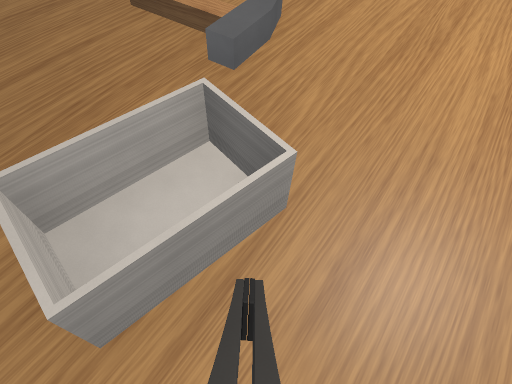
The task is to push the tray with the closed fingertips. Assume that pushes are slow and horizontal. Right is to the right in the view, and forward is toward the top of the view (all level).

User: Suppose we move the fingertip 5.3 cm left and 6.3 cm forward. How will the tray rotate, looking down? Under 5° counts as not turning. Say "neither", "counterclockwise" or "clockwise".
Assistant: neither

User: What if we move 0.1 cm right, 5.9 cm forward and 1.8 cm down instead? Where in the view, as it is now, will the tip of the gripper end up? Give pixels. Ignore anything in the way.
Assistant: [251, 203]

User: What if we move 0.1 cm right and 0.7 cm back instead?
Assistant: [250, 312]

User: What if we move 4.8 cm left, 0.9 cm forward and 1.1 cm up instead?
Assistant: [132, 262]

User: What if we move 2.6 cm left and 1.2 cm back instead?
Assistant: [183, 323]

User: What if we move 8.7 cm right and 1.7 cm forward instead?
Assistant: [438, 259]

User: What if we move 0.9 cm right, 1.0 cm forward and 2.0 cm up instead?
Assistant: [272, 253]

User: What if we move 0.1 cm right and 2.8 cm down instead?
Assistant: [249, 313]

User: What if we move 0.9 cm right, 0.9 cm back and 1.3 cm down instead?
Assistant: [267, 324]
